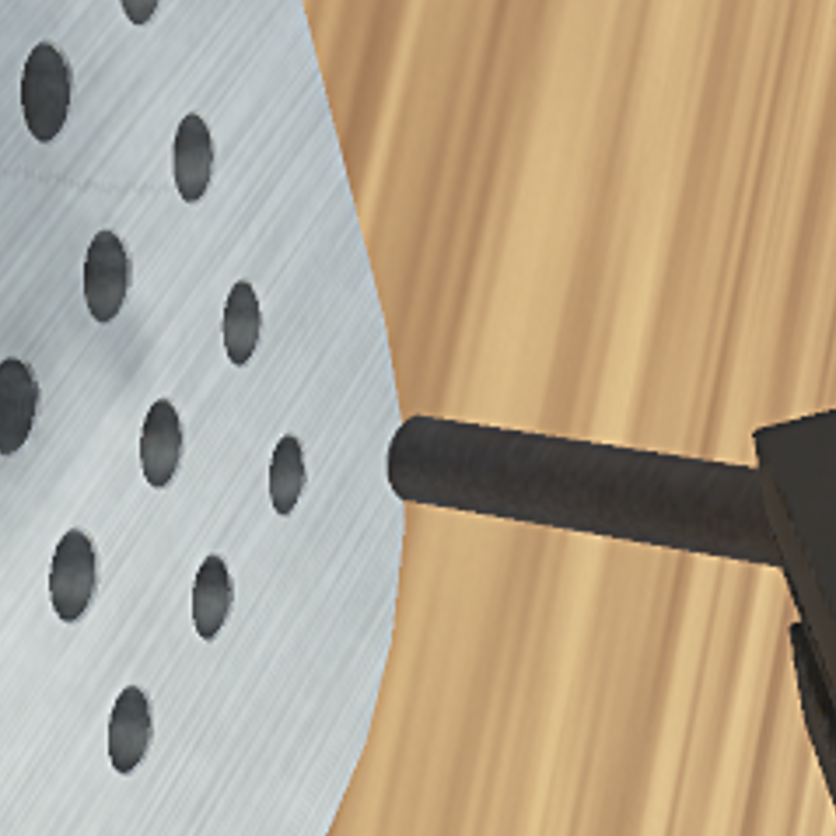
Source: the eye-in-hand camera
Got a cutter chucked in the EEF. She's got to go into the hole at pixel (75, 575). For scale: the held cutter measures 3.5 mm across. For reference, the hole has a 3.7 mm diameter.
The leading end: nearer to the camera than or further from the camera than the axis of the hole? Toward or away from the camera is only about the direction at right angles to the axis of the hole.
Further

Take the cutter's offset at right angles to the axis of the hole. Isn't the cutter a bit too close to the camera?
No

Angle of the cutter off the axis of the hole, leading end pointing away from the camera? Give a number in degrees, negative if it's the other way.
7

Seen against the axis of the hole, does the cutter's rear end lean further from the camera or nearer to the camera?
Nearer

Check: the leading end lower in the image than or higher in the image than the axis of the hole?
Higher

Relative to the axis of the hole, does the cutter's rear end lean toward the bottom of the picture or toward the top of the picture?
Down

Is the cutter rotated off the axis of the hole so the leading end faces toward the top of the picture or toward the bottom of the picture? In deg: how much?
Up, 5°

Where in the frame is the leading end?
[404, 456]

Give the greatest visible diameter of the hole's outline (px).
91 px

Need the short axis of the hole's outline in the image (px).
46 px

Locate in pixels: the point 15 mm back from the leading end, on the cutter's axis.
[752, 514]

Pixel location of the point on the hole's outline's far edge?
[97, 576]

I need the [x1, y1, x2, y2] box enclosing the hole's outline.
[51, 530, 98, 621]

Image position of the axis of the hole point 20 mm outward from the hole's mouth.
[543, 620]

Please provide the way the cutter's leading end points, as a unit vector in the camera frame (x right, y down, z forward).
[-0.76, -0.18, 0.63]

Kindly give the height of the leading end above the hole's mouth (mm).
11.1 mm

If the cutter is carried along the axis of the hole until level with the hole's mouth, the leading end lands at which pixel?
[164, 441]
